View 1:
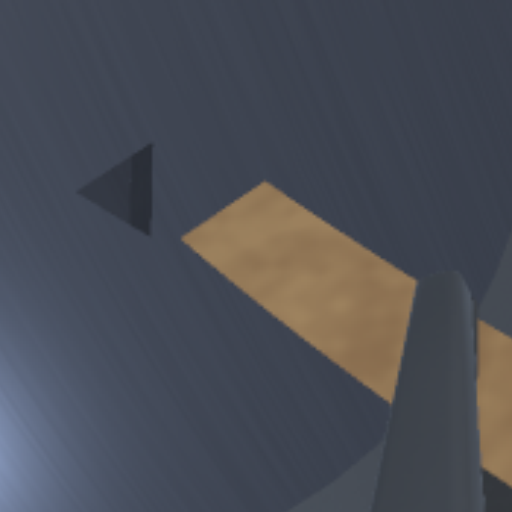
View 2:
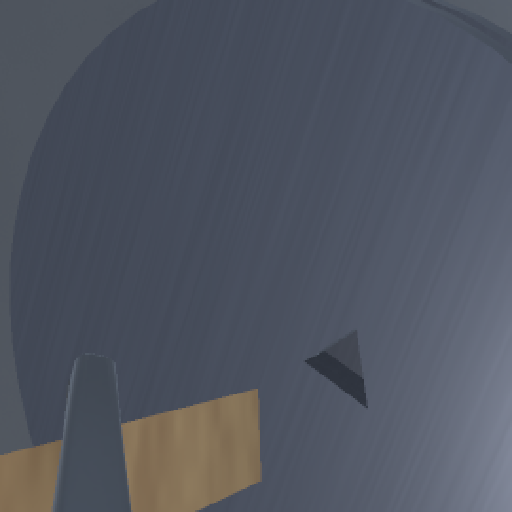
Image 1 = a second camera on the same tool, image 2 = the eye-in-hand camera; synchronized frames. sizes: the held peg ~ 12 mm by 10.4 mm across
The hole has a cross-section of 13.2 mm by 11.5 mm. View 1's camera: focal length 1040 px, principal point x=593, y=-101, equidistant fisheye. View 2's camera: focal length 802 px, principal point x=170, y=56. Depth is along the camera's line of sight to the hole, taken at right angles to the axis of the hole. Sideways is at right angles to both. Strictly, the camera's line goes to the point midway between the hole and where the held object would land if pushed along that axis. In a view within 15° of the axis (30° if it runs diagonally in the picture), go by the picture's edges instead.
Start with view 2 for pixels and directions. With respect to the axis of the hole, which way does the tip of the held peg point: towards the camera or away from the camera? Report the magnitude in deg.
away, 14 degrees

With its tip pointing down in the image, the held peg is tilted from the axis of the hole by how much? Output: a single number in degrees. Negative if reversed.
+5
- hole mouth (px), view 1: x=126, y=190
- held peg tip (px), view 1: x=232, y=232
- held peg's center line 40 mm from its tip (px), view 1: x=496, y=419
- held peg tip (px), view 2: x=237, y=431
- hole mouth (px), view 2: x=342, y=365
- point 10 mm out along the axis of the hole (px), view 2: x=310, y=383
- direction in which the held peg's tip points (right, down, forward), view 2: [0.54, 0.22, 0.81]
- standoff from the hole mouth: 29.3 mm
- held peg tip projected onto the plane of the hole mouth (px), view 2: x=341, y=371
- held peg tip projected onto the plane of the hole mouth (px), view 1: x=122, y=186
